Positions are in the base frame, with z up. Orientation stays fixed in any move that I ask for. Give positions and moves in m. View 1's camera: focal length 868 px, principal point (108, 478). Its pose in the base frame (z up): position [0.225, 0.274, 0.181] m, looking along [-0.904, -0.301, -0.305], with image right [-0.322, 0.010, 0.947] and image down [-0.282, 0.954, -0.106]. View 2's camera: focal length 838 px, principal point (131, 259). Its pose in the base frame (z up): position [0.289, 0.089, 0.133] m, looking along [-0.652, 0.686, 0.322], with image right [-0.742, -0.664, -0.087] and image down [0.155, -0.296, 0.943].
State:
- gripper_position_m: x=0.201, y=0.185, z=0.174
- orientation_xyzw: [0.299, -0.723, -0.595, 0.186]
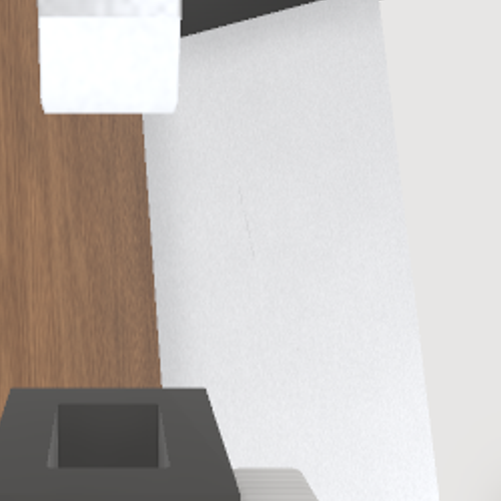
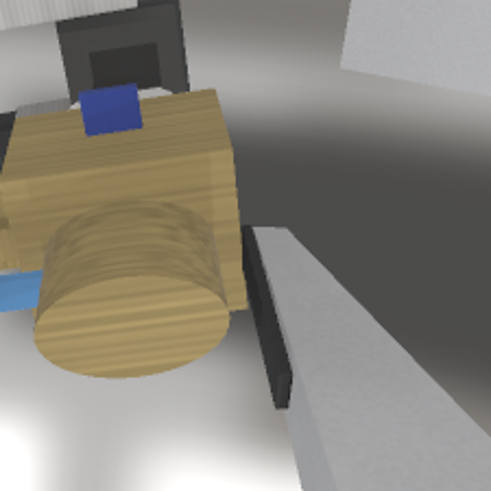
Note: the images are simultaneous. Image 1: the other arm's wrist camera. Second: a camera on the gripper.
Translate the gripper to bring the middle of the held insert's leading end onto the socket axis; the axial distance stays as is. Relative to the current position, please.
x=0.000, y=0.000, z=0.000
